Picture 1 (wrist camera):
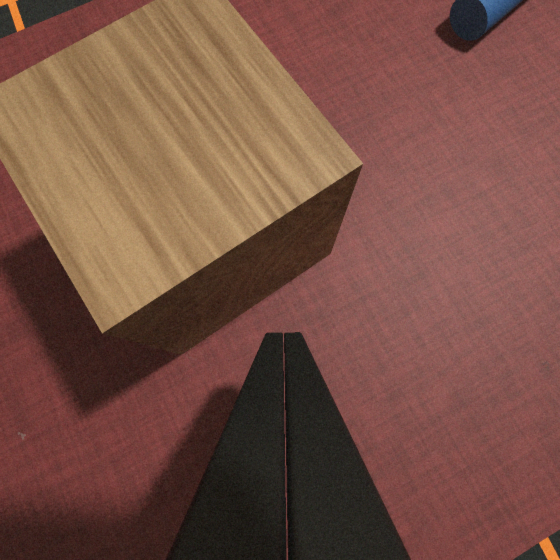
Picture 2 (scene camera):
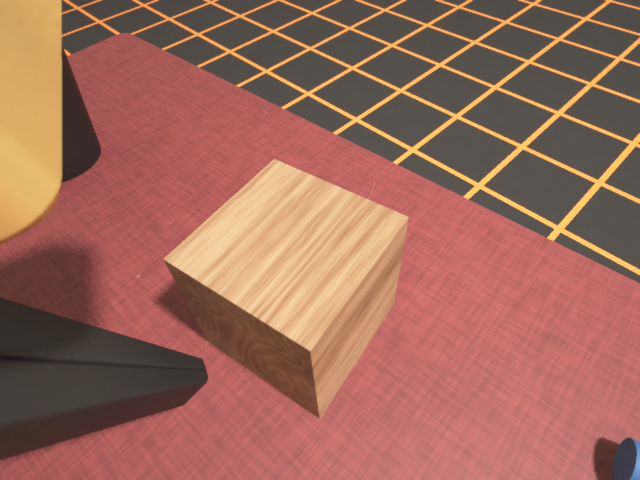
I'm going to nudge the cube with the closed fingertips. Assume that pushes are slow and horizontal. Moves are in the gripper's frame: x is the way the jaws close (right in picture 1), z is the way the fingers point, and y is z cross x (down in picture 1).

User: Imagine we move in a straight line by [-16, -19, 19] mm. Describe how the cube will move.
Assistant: It slides along with almost no turn.

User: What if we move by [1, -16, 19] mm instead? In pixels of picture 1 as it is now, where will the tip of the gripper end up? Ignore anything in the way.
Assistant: [286, 260]

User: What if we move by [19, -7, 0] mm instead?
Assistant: [363, 328]

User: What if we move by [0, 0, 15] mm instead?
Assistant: [283, 316]

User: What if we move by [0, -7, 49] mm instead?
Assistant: [281, 241]

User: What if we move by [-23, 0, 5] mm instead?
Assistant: [192, 341]
